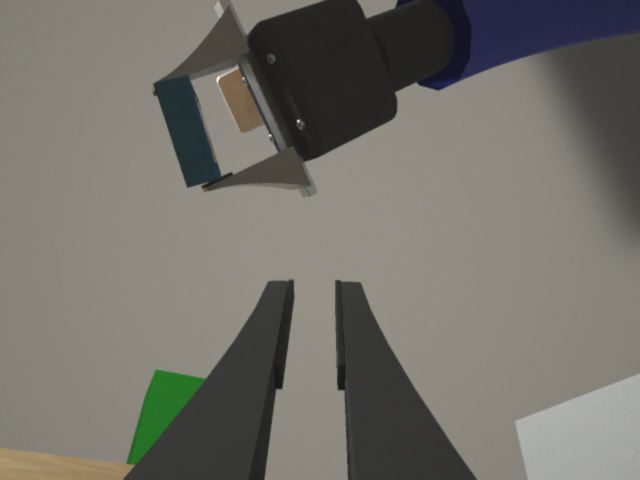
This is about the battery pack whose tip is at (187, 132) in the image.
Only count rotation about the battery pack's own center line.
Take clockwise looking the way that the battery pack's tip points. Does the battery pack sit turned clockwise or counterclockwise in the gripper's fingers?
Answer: counterclockwise

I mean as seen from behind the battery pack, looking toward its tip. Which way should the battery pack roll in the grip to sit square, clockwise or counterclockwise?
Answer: clockwise

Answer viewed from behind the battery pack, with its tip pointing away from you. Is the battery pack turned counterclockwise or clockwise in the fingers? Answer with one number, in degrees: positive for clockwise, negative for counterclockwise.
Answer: -10

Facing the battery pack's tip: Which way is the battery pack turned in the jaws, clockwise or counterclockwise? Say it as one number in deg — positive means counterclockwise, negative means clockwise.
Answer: -10
